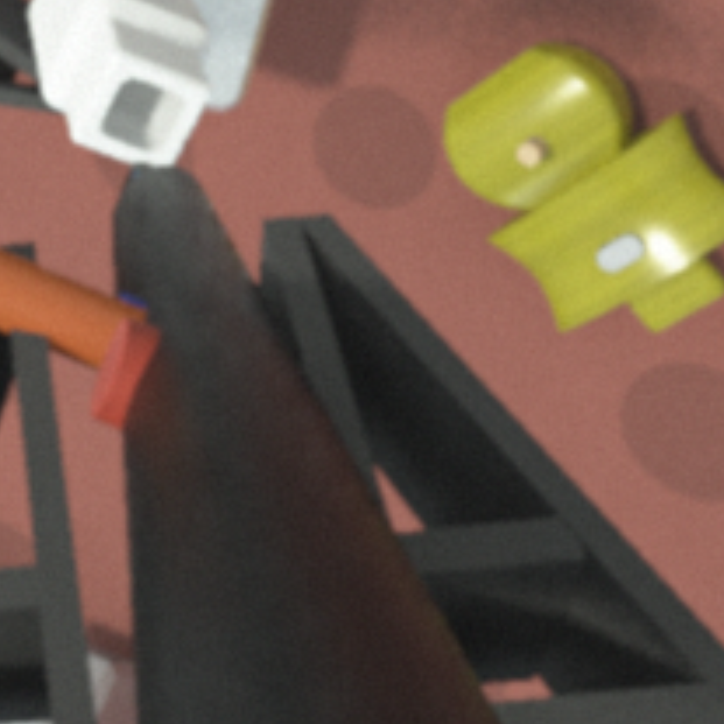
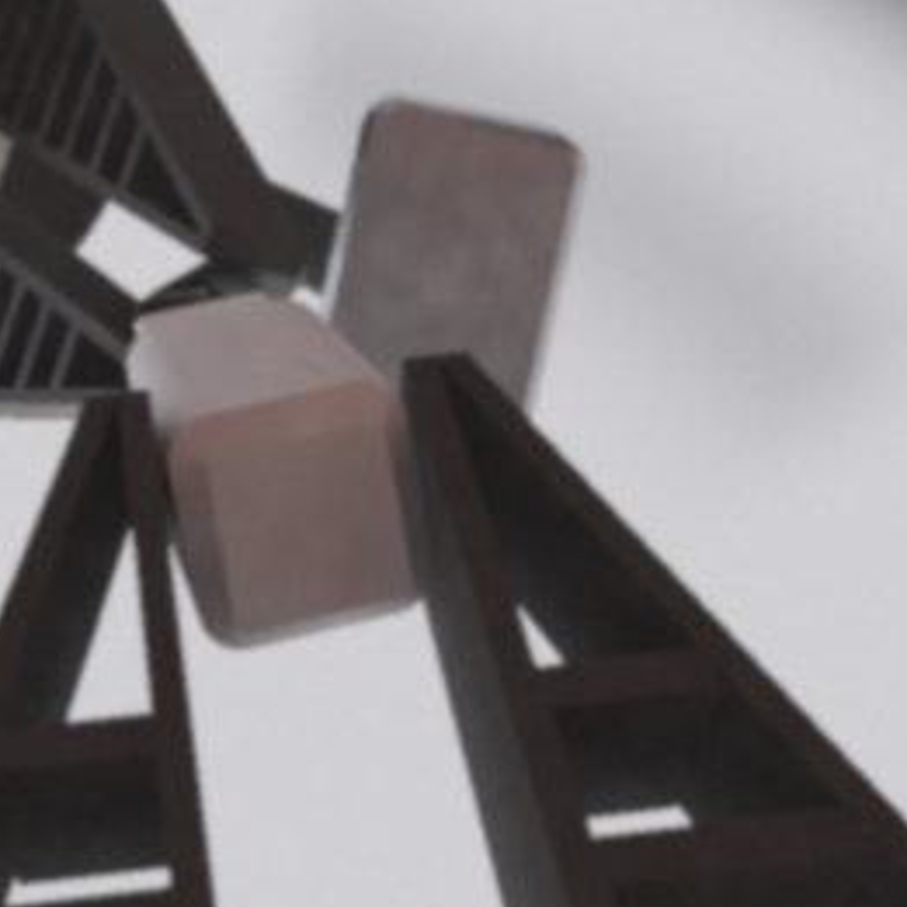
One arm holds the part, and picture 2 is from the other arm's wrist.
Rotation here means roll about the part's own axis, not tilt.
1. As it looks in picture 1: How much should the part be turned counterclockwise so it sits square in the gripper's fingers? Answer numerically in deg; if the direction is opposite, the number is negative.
28
